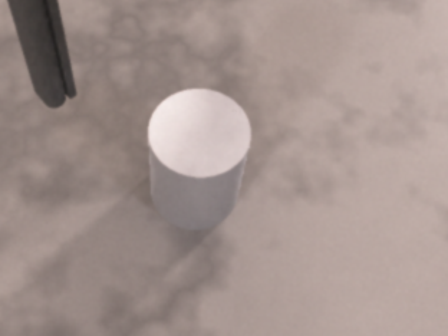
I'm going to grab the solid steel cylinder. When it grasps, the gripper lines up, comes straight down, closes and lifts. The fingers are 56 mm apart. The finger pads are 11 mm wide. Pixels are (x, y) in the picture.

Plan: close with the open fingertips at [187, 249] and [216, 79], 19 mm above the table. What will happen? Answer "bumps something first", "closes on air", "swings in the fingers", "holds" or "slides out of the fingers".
holds
